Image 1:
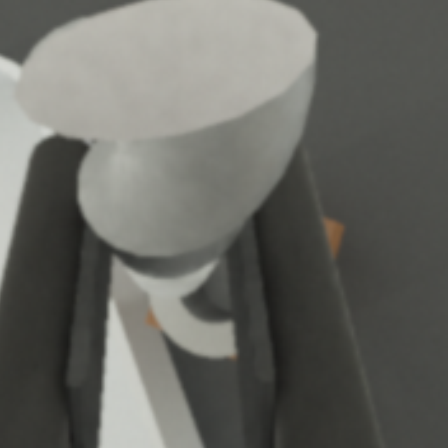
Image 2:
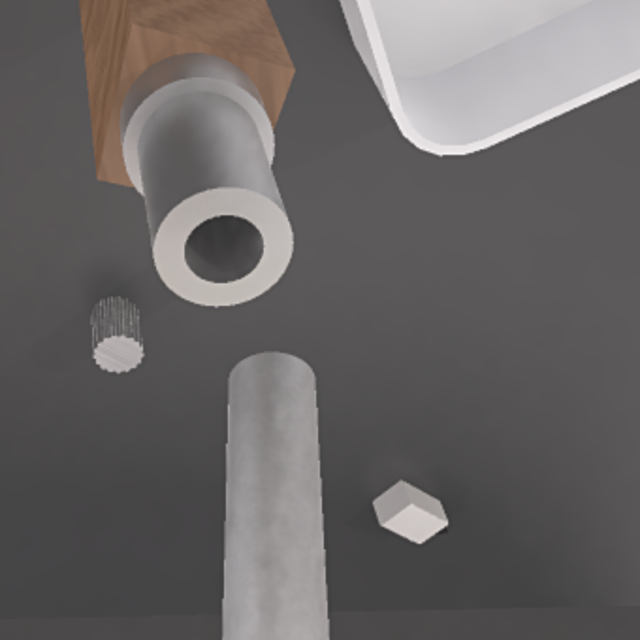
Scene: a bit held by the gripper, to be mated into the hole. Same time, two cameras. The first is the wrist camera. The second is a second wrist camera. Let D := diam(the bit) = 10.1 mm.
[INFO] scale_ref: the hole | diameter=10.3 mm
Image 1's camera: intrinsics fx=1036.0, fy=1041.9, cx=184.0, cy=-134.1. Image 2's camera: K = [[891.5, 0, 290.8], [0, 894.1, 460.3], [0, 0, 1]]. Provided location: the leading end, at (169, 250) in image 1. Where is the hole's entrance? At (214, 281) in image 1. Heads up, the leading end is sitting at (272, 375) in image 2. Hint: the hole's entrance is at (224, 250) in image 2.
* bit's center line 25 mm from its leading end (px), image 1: (169, 232)
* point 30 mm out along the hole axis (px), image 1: (177, 293)
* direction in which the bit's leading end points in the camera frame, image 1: [-0.01, 0.40, 0.92]
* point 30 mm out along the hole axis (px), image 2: (265, 417)
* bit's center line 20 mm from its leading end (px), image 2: (274, 519)
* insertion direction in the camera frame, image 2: [-0.19, -0.74, 0.64]
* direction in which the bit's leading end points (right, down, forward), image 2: [-0.02, -0.80, 0.60]
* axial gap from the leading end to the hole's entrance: 19.7 mm
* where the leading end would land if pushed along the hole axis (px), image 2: (245, 273)
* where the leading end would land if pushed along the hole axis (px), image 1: (194, 248)

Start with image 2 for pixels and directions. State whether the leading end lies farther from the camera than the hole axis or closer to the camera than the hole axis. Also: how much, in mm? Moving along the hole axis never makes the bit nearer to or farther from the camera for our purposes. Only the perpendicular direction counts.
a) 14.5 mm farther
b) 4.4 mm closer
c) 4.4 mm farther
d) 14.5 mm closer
c

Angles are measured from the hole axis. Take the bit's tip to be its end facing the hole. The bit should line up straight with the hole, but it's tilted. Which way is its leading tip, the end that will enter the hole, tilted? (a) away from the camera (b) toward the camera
b

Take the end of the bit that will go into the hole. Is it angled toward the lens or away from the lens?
Toward the lens

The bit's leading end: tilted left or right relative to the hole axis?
right

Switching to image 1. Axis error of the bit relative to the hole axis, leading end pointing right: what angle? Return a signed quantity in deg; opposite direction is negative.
-10
